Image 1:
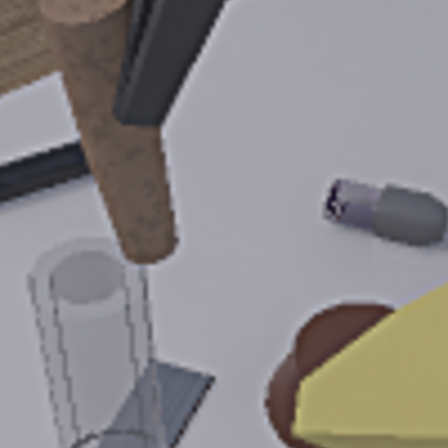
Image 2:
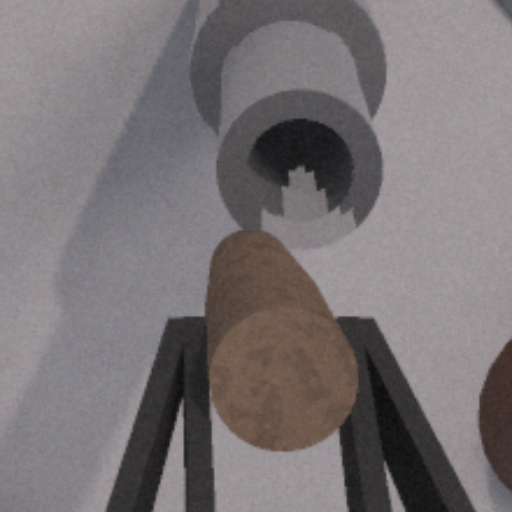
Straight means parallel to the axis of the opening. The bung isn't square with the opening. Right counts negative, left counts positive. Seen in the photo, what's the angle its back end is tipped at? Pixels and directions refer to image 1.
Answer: 7°
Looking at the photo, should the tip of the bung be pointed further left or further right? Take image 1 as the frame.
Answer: It should be pointed further left.
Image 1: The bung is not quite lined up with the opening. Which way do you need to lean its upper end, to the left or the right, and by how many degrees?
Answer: To the right, 7°
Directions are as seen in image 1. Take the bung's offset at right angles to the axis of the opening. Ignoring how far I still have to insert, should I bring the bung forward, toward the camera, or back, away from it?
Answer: I should bring it back.
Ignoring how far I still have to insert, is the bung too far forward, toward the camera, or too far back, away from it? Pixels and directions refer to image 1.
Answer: It's too far forward.
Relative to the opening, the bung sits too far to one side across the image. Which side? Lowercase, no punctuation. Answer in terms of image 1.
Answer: right
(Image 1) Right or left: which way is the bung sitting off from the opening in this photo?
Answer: right
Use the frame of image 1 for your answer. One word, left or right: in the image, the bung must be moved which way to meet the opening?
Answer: left
